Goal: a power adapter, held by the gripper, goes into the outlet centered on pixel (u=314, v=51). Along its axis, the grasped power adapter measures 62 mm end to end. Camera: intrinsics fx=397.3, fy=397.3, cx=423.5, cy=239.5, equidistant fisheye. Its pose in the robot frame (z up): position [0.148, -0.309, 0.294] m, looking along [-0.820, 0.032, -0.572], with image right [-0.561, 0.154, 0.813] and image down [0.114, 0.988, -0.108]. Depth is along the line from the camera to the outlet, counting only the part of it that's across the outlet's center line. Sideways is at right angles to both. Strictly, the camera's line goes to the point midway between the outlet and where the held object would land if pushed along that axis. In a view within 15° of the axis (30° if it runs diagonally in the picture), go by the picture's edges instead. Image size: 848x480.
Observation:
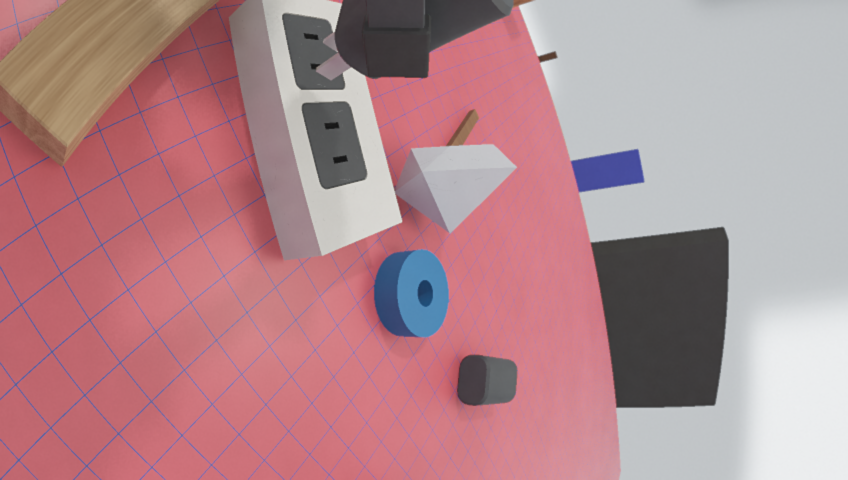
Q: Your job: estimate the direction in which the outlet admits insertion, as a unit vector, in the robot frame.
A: [0.00, 0.00, -1.00]
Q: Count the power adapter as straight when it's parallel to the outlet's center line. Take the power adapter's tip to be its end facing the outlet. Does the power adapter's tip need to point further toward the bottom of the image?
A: No
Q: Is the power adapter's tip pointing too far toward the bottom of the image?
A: Yes
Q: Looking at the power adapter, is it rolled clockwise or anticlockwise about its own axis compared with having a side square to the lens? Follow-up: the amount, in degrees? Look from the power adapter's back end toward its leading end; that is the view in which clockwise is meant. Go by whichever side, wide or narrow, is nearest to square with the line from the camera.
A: Anticlockwise, 31°
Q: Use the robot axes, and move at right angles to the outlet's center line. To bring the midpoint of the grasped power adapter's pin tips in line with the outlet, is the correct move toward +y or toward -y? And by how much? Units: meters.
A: -y, 0.0120 m
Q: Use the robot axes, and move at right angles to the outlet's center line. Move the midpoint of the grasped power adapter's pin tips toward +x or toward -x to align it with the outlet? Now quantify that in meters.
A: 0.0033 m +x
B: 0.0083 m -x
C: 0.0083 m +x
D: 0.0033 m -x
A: B
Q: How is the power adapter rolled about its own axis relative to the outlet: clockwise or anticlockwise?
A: Clockwise
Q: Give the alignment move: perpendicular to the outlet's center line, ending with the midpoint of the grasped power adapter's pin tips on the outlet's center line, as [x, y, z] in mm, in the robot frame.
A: [-8.3, -12.0, 0.0]
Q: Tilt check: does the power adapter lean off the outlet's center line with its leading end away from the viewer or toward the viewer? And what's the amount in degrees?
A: 0°
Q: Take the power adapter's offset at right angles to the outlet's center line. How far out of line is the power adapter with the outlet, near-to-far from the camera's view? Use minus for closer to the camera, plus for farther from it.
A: -13.8 mm
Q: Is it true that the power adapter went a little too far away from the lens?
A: No
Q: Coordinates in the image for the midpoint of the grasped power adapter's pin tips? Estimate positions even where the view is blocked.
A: (326, 60)
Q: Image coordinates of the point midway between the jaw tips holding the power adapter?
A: (403, 20)
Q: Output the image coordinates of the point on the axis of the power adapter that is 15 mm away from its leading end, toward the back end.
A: (358, 38)
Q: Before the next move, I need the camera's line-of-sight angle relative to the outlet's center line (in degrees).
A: 49°
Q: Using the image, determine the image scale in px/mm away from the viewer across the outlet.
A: 1.8
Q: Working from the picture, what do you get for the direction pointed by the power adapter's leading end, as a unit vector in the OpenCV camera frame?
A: [-0.78, 0.16, 0.60]
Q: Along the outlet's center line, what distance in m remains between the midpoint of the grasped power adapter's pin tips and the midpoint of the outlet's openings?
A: 0.0142 m
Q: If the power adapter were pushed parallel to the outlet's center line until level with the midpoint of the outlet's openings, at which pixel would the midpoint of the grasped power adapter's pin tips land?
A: (299, 76)
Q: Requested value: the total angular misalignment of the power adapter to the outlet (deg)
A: 4°
